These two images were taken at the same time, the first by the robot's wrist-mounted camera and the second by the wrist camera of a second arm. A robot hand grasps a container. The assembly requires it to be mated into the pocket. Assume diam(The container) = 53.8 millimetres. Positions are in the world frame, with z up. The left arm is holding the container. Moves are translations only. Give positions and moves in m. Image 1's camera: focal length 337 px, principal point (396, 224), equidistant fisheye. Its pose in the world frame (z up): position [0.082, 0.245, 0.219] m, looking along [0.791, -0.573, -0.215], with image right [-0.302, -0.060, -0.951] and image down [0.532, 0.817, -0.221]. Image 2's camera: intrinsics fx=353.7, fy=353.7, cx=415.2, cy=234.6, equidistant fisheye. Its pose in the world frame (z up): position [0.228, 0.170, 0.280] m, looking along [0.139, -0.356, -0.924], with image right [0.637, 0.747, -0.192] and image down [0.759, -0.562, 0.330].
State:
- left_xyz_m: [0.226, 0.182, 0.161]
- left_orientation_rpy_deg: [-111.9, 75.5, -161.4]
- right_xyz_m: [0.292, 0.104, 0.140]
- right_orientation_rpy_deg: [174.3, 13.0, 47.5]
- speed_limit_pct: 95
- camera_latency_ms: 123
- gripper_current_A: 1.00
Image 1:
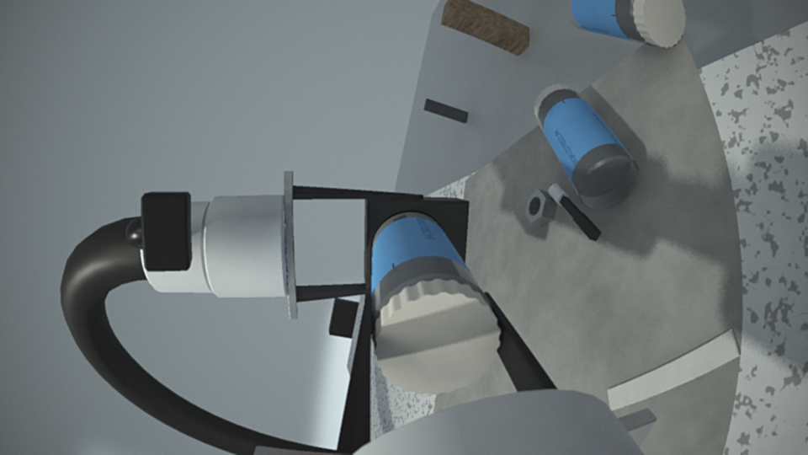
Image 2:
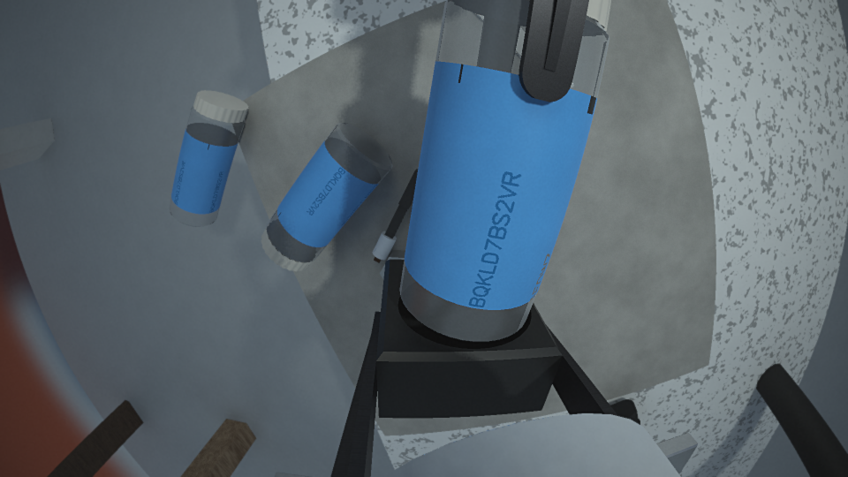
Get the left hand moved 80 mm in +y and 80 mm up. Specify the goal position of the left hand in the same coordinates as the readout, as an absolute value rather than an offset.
[0.226, 0.262, 0.241]
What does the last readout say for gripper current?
1.00 A
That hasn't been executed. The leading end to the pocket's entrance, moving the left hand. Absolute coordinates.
[0.229, 0.180, 0.160]
